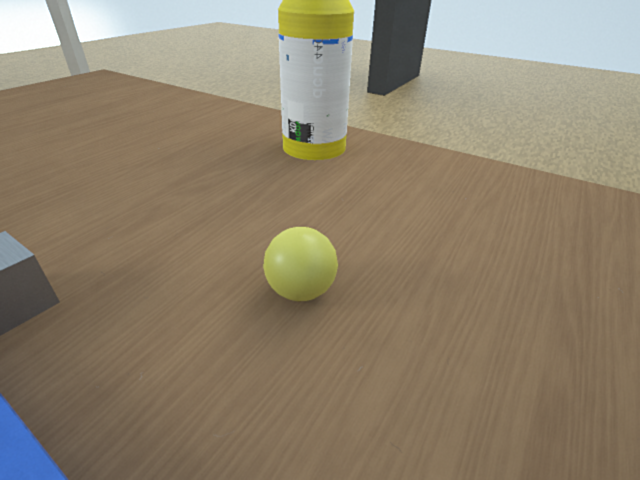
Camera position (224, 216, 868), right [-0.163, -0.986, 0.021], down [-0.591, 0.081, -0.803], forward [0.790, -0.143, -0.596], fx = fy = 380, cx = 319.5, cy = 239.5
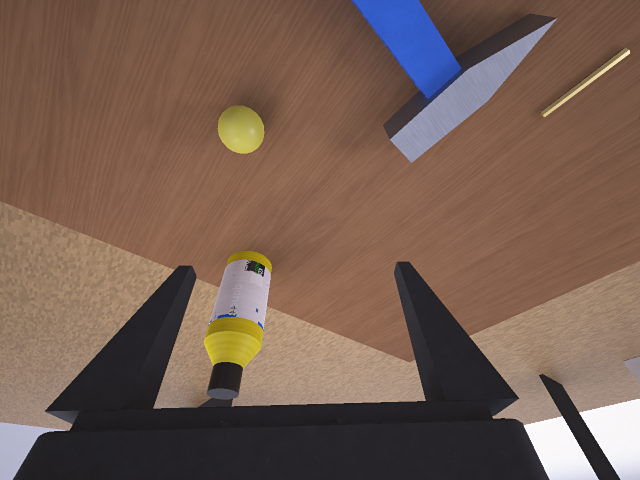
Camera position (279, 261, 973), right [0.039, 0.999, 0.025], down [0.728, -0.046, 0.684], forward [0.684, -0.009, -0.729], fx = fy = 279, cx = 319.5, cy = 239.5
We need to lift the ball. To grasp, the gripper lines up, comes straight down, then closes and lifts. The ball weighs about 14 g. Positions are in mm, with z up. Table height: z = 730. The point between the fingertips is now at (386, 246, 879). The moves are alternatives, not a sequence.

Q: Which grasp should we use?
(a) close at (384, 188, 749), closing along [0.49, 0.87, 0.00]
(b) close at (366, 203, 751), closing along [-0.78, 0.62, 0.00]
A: (b)

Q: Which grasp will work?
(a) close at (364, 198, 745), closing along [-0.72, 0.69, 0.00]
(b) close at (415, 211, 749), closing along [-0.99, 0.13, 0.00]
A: (a)
